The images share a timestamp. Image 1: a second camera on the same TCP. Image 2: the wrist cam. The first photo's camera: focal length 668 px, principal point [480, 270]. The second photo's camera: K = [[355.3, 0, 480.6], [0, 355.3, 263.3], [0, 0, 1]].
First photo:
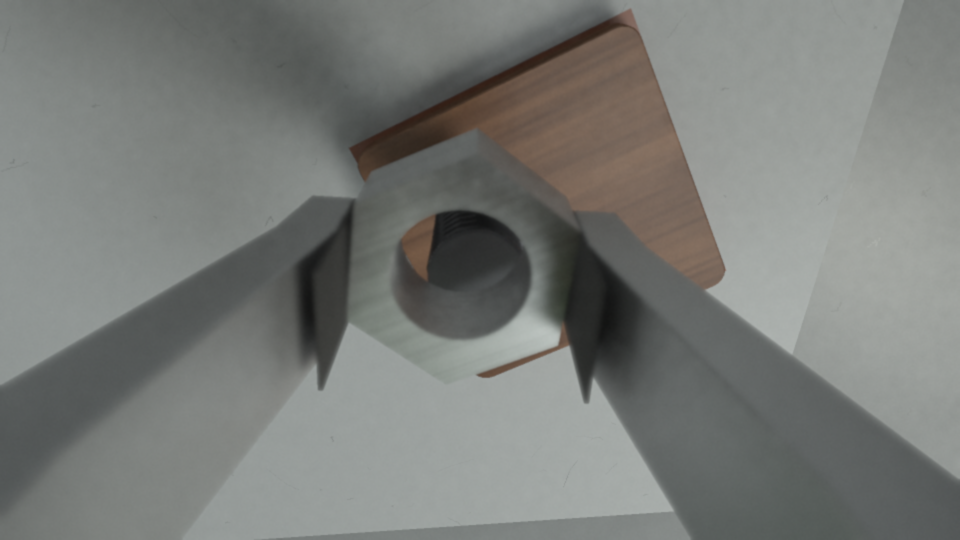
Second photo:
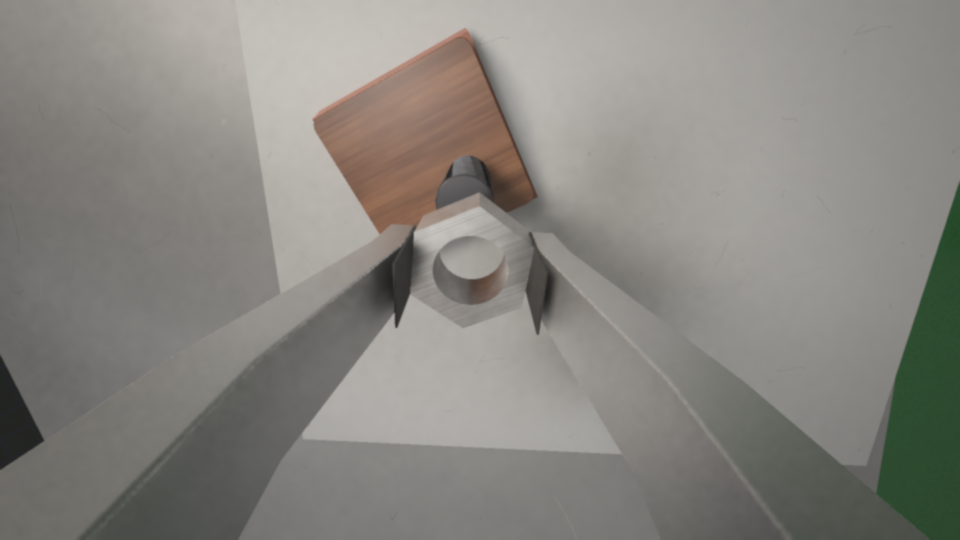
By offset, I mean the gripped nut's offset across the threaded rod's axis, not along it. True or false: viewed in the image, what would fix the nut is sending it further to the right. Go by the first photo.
True

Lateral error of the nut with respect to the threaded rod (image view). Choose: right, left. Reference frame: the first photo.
Left

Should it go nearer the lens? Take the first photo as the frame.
No

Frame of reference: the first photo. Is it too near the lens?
Yes

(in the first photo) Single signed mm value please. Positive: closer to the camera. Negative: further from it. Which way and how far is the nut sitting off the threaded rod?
14.7
